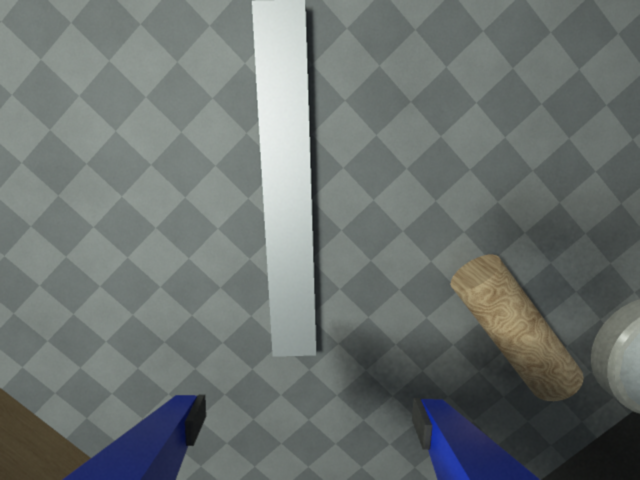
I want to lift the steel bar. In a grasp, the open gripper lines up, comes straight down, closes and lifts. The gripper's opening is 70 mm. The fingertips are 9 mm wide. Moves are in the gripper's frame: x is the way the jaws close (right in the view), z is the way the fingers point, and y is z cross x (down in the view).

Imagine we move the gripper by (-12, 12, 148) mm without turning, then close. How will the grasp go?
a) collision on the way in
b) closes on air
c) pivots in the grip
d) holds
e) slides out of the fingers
c

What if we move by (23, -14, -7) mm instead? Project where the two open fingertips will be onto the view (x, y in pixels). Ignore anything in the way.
(271, 381) and (492, 385)

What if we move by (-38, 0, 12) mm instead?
(111, 383) and (301, 386)
